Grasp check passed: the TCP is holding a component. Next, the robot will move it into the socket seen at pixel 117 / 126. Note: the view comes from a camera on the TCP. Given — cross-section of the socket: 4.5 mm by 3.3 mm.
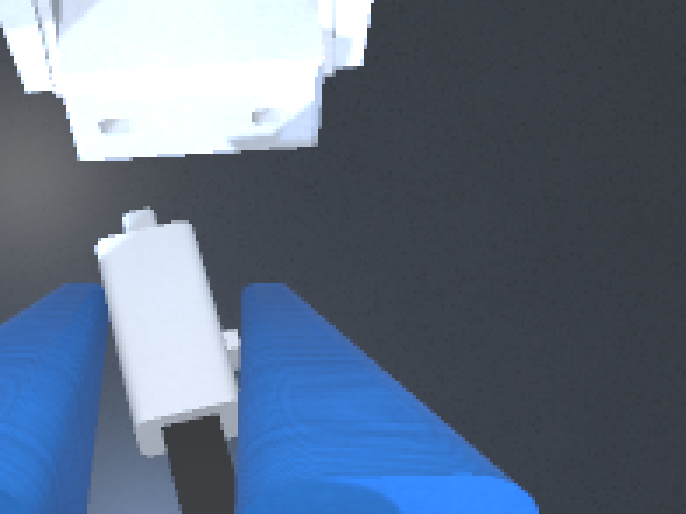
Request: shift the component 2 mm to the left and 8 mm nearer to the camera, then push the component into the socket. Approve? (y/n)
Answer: No. Swing the component's back end 9° to the left and 10° further from the camera, pivoting on its tip. Then make that move, and slide it straight in.
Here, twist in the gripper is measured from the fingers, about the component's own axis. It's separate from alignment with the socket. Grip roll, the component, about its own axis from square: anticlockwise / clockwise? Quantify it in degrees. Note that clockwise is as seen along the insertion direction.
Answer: Unclear from this view: probably between 22° clockwise and 22° anticlockwise. I'd look again from closer, or from another side.
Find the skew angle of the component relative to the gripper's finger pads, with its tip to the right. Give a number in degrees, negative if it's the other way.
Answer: -14
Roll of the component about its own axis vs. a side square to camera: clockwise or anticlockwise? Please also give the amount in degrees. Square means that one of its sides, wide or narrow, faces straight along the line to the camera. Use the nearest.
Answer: Hard to tell from this view: somewhere between 8° clockwise and 36° anticlockwise. I'd look again from closer, or from another side.
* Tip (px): (138, 217)
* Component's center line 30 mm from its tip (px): (191, 428)
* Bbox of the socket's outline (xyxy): [99, 118, 136, 134]
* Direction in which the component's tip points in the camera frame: [-0.25, -0.75, 0.61]
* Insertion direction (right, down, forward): [-0.07, -0.87, 0.49]
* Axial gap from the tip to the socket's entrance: 8 mm
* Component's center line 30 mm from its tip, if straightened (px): (145, 452)
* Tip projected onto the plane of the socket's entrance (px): (137, 160)
